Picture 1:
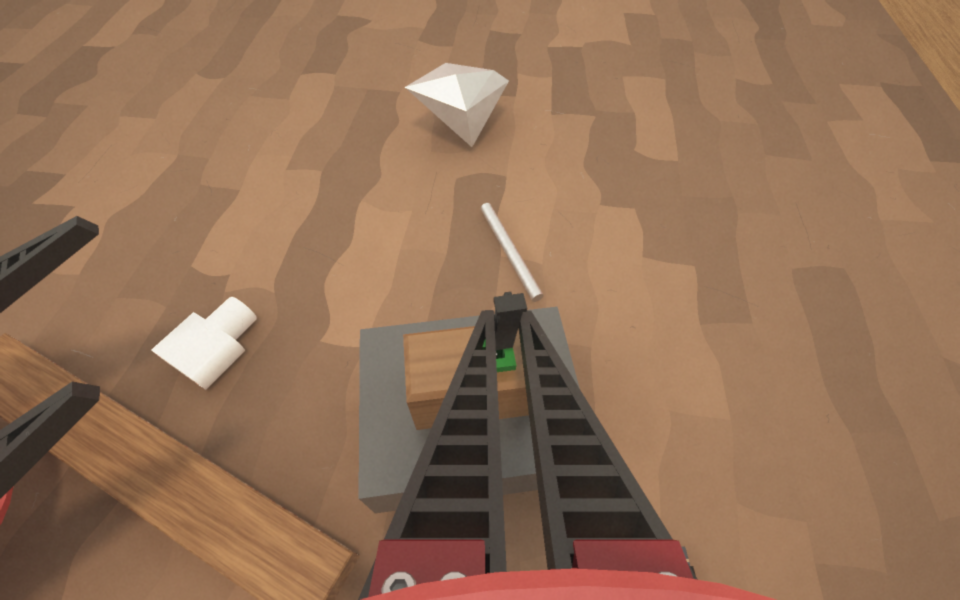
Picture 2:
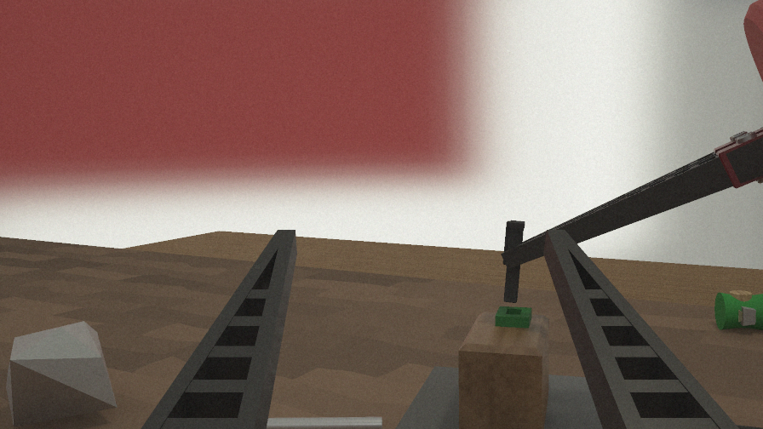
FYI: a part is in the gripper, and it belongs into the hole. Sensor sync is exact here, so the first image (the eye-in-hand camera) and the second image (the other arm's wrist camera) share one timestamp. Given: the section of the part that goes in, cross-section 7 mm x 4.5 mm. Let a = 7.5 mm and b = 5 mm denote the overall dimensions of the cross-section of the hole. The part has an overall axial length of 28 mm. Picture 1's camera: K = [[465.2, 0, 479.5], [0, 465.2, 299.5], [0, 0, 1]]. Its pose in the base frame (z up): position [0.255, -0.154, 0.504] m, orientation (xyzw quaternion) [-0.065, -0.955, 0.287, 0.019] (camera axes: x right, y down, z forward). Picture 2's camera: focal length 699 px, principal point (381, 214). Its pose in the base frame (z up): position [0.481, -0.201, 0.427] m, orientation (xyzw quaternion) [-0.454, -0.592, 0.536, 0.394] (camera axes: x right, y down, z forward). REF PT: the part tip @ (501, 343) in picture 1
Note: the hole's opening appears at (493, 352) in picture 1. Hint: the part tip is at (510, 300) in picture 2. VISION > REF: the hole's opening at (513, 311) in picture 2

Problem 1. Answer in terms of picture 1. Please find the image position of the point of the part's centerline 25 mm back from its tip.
(509, 307)

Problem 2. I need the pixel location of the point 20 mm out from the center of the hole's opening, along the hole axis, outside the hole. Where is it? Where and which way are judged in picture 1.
(494, 321)

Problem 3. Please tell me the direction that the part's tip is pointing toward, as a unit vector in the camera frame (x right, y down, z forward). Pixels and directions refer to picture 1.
[-0.05, 0.49, 0.87]

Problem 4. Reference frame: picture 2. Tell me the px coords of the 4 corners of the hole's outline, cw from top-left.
(507, 308), (521, 309), (520, 314), (505, 314)

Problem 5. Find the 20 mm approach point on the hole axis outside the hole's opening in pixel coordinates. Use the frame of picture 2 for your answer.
(513, 254)

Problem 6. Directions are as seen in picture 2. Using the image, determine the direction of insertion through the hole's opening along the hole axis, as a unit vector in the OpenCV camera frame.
[0.02, 0.99, 0.11]

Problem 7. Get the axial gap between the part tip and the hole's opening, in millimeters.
3 mm

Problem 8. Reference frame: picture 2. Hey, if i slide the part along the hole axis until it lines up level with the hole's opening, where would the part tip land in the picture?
(510, 309)

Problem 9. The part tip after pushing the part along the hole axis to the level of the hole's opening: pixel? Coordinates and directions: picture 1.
(501, 347)

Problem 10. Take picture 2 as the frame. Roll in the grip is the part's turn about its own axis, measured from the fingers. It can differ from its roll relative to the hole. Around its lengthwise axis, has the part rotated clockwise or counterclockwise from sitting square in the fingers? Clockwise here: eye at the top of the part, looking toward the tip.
Counterclockwise

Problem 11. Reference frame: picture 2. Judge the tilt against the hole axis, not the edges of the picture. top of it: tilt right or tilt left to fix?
left

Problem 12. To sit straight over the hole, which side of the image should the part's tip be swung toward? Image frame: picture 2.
Right

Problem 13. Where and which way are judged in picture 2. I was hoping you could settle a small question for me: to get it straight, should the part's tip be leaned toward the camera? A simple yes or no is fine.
No

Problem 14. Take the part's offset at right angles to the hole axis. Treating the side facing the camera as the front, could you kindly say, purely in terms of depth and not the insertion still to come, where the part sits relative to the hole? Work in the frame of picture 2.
Behind it

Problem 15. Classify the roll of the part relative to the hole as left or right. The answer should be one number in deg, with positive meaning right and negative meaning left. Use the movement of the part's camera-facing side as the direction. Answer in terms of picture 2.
+3

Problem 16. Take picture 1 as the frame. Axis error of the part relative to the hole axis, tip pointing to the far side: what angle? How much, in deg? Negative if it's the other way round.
+4
